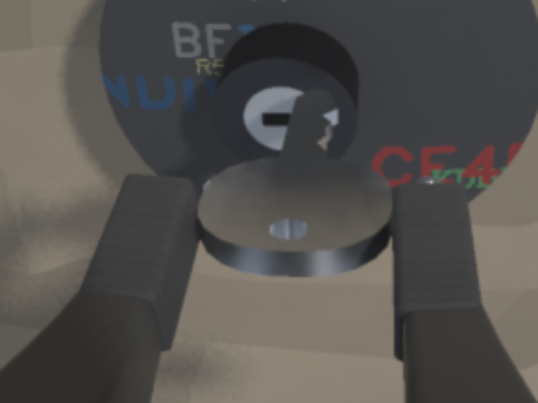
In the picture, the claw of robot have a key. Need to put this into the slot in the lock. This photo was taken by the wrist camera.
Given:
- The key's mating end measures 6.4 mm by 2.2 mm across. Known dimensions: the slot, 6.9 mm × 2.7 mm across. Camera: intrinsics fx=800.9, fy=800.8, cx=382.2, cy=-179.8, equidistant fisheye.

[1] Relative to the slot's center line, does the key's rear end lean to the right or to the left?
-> Left
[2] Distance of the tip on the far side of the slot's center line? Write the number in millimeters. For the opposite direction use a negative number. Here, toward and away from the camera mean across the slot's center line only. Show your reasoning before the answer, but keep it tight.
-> Tip at (319,96), slot at (283,119)
Gap along the axis ≈ 3.8 mm
Pushed straight in, it lands at (321,82)
Its miss has a component of 43.1 px nearer to the camera
Scale that way ≈ 5.24 px/mm
Offset = 43.1 / 5.24 = 8.2 mm
Final answer: -8.2
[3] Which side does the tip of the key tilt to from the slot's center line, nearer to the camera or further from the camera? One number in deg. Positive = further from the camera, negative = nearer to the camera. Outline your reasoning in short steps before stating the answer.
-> Tip at (319,96)
30 mm back along its center line: (299,197)
If it were straight, that would be at (303,237)
The difference has a component of 36.1 px nearer to the camera
At about 6.16 px/mm, that's 36.1 / 6.16 = 5.9 mm
Its rear end leans asin(5.9 / 30) = 11° that way, so its tip points further from the camera
Final answer: 11
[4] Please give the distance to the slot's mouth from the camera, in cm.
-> 12.7 cm
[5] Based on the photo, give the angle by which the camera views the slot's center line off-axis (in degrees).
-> 37°
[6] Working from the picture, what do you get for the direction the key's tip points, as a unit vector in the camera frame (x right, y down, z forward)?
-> [0.00, -0.06, 1.00]
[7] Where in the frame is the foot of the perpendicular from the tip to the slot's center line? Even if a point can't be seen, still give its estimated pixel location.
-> (281,134)
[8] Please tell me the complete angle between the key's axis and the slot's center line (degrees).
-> 11°
